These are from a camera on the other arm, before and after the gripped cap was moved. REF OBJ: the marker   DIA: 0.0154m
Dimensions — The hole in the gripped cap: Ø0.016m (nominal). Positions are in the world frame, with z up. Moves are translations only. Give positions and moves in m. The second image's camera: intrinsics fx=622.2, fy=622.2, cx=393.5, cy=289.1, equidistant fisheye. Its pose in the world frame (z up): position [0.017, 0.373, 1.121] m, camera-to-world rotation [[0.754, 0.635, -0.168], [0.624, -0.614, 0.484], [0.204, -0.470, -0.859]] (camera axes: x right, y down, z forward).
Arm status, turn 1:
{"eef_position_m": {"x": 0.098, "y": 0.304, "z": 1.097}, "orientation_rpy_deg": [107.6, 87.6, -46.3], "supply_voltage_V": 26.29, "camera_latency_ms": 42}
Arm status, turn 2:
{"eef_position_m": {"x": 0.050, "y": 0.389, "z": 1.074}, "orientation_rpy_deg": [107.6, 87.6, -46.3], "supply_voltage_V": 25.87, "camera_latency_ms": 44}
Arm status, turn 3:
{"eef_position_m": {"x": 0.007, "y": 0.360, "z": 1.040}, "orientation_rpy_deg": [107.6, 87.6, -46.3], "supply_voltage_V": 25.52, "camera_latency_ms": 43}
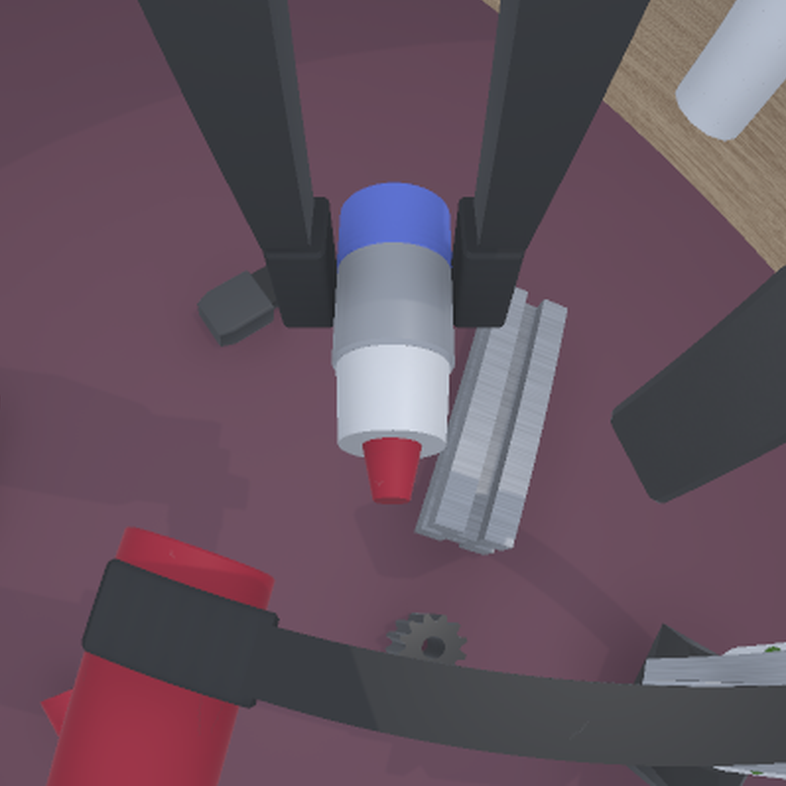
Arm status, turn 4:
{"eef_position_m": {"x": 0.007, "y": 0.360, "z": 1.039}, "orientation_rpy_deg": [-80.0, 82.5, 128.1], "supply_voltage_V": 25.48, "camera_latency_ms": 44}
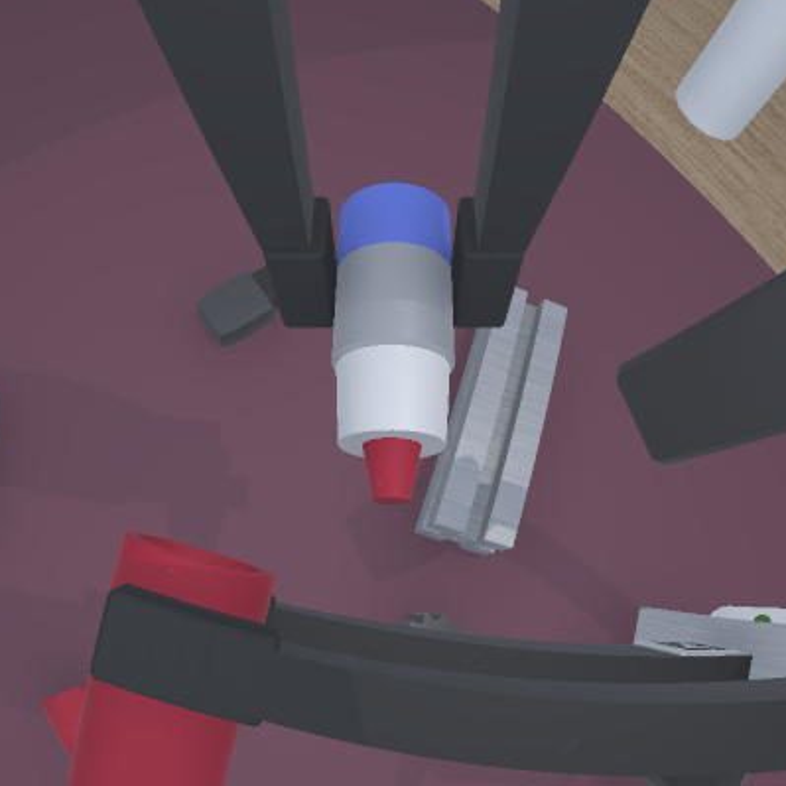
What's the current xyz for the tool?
{"x": 0.007, "y": 0.360, "z": 1.039}

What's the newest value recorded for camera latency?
44 ms

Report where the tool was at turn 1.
{"x": 0.098, "y": 0.304, "z": 1.097}

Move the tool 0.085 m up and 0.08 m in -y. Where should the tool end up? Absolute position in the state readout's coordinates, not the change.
{"x": 0.007, "y": 0.280, "z": 1.124}
